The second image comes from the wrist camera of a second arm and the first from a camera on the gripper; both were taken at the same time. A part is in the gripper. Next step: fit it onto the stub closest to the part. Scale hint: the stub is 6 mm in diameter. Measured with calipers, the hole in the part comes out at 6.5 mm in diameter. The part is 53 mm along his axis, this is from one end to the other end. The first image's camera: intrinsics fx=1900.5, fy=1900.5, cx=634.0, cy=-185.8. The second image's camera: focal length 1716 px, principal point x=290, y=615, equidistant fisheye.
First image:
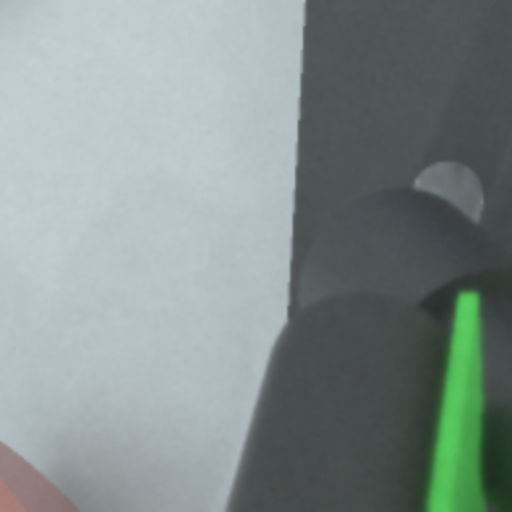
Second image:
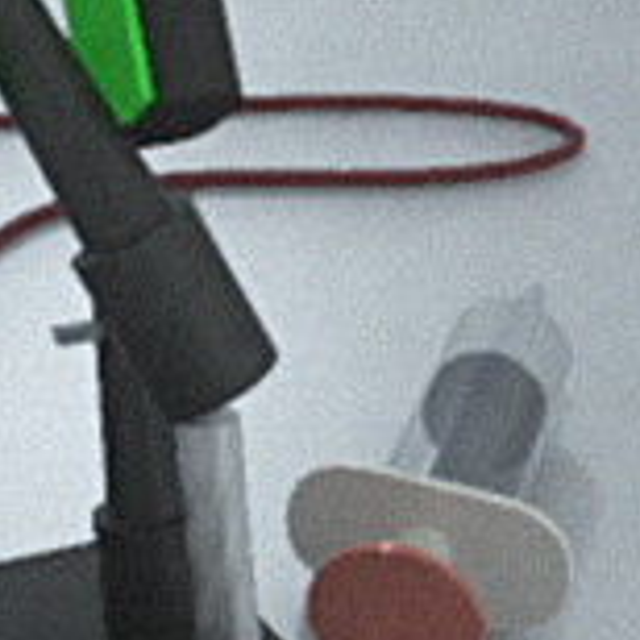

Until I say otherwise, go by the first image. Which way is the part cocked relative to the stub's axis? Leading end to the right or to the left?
Left
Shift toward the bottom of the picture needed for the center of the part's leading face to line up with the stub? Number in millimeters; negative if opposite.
0.2
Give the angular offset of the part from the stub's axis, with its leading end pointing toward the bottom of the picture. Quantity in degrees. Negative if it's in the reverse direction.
-8
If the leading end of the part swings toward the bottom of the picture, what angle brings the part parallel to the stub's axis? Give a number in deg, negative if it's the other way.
8
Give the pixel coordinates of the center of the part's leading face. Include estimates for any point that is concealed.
x=391, y=281
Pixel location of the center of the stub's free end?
x=418, y=275
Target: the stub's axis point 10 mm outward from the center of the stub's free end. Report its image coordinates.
x=406, y=307
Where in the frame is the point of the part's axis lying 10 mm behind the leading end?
x=442, y=334
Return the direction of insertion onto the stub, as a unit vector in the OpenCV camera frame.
[-0.04, 0.05, 1.00]
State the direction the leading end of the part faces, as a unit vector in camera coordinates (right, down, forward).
[-0.42, -0.10, 0.90]
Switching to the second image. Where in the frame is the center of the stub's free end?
x=208, y=417
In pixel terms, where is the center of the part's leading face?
x=221, y=387
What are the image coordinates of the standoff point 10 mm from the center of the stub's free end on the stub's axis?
x=198, y=312
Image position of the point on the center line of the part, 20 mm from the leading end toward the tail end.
x=112, y=200
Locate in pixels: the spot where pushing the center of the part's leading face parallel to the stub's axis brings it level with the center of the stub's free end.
x=223, y=414
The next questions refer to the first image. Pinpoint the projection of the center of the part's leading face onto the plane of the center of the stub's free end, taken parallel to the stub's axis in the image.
x=395, y=273
